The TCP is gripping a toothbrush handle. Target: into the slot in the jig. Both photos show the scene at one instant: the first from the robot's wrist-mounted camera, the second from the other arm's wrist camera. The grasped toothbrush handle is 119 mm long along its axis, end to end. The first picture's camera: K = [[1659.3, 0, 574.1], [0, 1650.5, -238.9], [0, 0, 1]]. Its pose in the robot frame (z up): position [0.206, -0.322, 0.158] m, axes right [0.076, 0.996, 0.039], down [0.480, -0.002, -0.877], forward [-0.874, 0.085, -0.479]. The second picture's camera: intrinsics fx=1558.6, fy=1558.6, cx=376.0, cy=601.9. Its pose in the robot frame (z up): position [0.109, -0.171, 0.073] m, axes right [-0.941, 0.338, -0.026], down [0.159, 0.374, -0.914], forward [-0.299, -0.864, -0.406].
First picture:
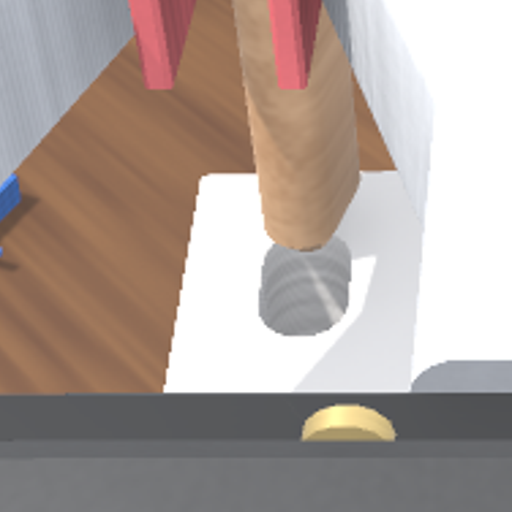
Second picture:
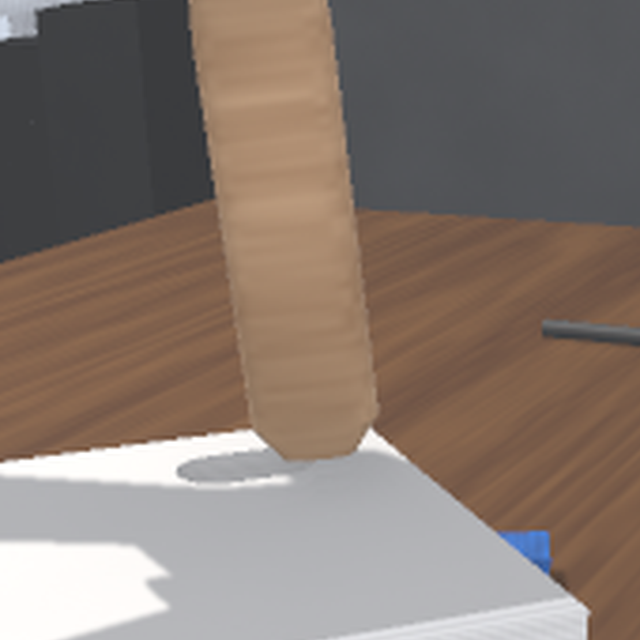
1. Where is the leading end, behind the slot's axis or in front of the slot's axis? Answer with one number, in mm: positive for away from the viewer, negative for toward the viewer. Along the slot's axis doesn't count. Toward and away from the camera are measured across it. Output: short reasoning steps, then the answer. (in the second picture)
The second picture: leading end at (319, 452), slot at (245, 465)
The first picture: leading end at (315, 222), slot at (305, 281)
Let g be the gap along the axis, d the offset away from the second picture's camera, and s the offset to the right in the second picture
s ≈ 8.6 mm
In the second picture it looks 1.0 mm out along the axis: 0.95 g + 0.32 d - 0.01 s = 1.0
In the first picture it looks 1.5 mm across the axis (right is positive): -0.93 d + 0.37 s = 1.5
Solving: g = 0.5 mm, d = 1.8 mm
Answer: +1.8

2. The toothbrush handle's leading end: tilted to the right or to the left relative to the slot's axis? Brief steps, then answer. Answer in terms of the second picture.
Leading end at (319, 452)
30 mm back along its center line: (283, 190)
If it were straight, that would be at (308, 189)
The difference has a component of 24.9 px to the left
At about 9.23 px/mm, that's 24.9 / 9.23 = 2.7 mm
Its back end leans asin(2.7 / 30) = 5° that way, so its leading end points to the right
Answer: Right

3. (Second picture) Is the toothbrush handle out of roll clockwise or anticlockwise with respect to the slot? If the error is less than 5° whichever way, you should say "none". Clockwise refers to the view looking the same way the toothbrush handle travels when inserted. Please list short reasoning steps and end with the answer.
Across its leading end, its midline runs from (282, 456) to (356, 448)
Matched to the slot, that would run from (283, 460) to (354, 444)
So it's rolled about 21° clockwise
Answer: Clockwise

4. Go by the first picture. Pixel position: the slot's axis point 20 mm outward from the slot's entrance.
(298, 147)

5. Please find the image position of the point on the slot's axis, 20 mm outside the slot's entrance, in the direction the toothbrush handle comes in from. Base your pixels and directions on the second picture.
(234, 292)

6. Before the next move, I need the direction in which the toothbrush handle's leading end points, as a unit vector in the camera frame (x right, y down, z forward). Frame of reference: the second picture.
[0.12, 0.91, 0.40]

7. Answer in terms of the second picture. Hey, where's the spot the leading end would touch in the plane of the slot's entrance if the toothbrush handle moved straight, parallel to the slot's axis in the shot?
(319, 457)

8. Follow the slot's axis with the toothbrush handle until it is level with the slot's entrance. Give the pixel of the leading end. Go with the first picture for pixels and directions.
(315, 226)

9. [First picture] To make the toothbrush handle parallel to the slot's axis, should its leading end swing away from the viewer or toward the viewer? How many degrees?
Toward, 5°

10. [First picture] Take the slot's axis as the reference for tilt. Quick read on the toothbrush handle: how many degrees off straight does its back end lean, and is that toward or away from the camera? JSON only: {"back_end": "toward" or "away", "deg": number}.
{"back_end": "toward", "deg": 5}
